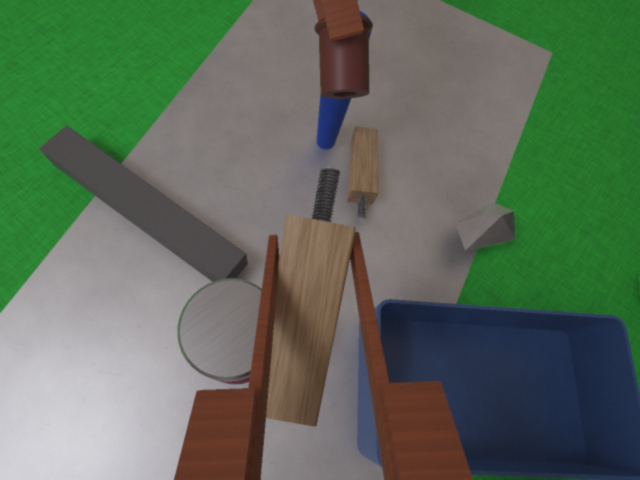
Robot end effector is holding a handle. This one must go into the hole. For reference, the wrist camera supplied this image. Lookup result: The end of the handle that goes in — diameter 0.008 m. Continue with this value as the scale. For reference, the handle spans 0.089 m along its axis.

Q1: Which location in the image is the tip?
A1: (330, 169)

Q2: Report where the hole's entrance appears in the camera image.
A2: (344, 94)

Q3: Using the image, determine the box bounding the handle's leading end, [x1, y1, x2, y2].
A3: [320, 166, 340, 173]

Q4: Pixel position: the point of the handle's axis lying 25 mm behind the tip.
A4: (318, 234)

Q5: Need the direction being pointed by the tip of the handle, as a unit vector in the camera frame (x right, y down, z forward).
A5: [0.18, -0.98, 0.11]

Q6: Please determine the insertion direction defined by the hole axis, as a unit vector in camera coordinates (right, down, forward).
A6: [-0.03, -0.99, -0.14]

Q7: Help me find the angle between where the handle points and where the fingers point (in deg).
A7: 52

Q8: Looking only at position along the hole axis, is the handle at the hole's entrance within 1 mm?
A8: No

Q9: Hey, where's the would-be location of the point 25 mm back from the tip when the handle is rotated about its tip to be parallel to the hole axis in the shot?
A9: (332, 235)

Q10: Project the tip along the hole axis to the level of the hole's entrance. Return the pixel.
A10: (328, 90)

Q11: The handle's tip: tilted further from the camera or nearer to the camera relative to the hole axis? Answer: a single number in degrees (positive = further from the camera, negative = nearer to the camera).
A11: +15

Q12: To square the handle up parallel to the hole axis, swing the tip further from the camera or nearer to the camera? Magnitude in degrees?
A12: 15 degrees nearer

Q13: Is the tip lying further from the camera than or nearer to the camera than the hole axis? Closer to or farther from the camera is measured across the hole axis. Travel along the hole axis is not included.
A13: Nearer

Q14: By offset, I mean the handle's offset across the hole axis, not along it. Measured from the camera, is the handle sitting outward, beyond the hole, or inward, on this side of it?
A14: Inward

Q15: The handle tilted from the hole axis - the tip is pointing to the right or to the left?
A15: Right
